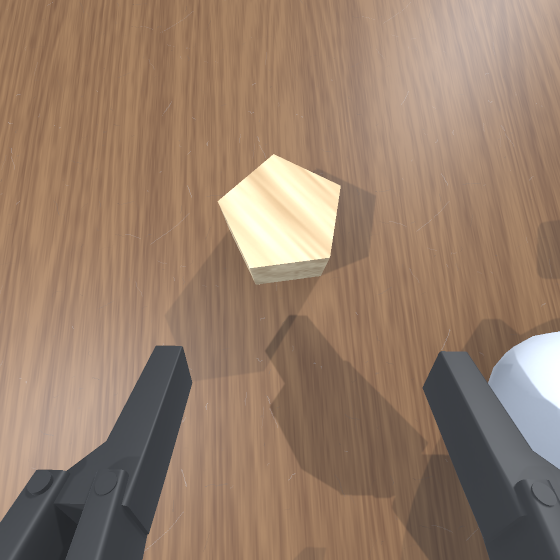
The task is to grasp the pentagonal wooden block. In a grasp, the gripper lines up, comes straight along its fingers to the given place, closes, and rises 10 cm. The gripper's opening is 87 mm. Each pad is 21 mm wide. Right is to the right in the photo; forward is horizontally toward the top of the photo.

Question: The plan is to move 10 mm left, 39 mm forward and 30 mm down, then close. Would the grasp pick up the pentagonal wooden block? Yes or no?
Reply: No
